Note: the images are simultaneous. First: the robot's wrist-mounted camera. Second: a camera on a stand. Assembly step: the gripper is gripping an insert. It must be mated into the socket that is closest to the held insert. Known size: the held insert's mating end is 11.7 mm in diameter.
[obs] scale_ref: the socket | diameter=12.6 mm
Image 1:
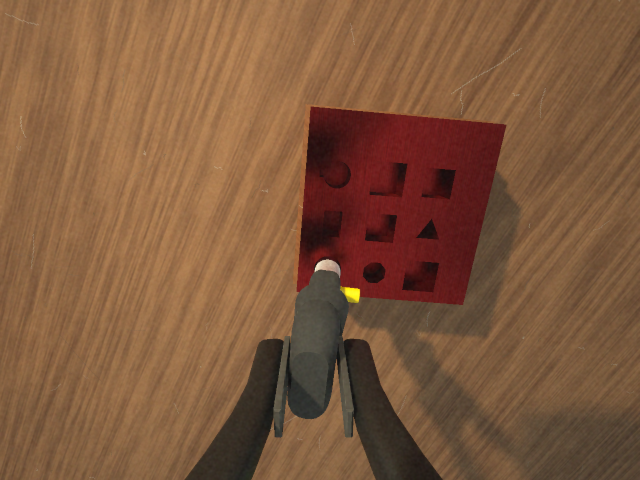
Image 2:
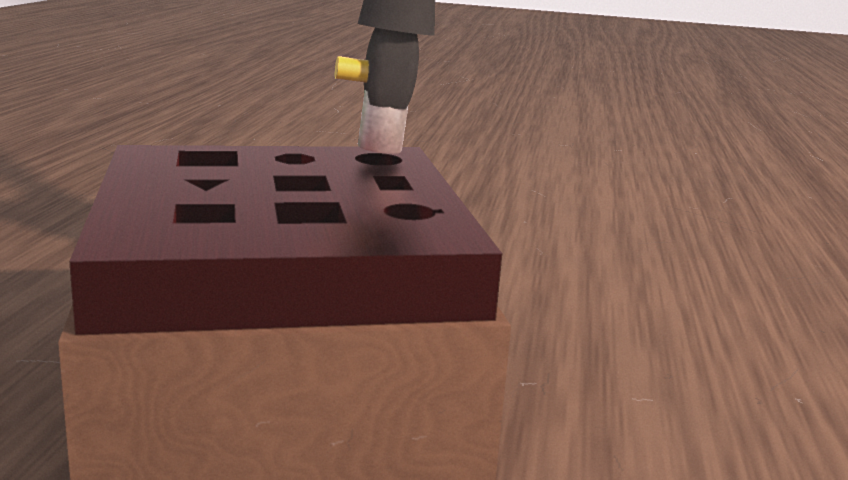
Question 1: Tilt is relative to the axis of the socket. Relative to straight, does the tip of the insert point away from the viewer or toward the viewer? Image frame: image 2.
toward

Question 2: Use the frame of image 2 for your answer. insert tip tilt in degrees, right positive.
-5

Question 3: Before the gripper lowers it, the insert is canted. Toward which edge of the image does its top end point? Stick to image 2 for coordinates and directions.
Right

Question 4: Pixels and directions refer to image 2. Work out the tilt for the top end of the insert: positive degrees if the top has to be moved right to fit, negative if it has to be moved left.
-5°
